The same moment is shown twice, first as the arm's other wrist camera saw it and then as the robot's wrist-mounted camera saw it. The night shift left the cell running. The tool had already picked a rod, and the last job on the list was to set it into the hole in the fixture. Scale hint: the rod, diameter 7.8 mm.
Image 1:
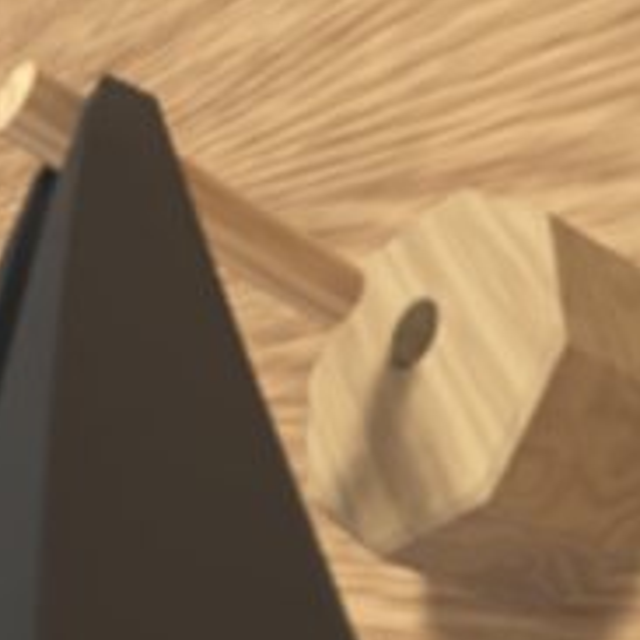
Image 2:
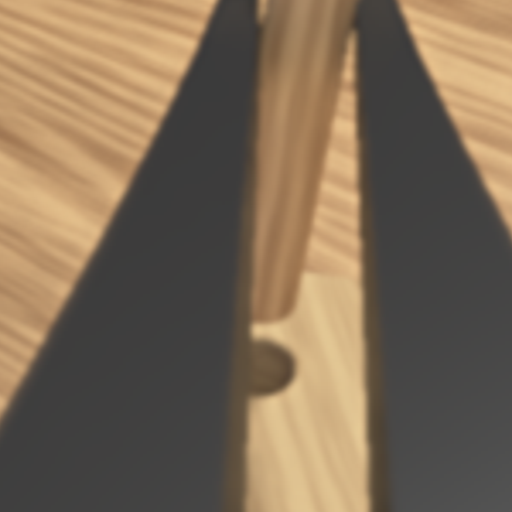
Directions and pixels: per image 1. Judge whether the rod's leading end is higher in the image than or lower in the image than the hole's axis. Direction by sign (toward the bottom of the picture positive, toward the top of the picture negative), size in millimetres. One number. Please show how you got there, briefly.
Tip at [340, 295], hole at [412, 333]
Gap along the axis ≈ 10.7 mm
Pushed straight in, it lands at [412, 331]
Its miss has a component of 1.8 px toward the top of the picture
Scale that way ≈ 8.87 px/mm
Offset = 1.8 / 8.87 = 0.2 mm
Answer: -0.2

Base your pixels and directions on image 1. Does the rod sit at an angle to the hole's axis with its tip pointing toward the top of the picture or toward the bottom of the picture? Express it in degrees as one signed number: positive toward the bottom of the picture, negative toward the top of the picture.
5

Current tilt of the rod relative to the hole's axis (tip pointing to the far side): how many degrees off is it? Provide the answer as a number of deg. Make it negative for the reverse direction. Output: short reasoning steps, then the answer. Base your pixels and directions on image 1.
Tip at [340, 295]
30 mm back along its center line: [124, 163]
If it were straight, that would be at [106, 182]
The difference has a component of 5.9 px to the near side
At about 3.32 px/mm, that's 5.9 / 3.32 = 1.8 mm
Its rear end leans asin(1.8 / 30) = 3° that way, so its tip points to the far side
Answer: 3
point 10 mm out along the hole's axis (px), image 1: [344, 300]
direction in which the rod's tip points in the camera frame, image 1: [0.80, 0.45, 0.39]
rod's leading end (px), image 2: [259, 296]
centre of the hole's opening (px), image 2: [256, 365]
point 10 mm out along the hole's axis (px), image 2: [258, 302]
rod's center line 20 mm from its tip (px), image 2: [285, 148]
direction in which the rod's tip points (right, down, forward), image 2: [-0.14, 0.82, 0.56]
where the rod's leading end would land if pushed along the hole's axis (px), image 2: [257, 364]
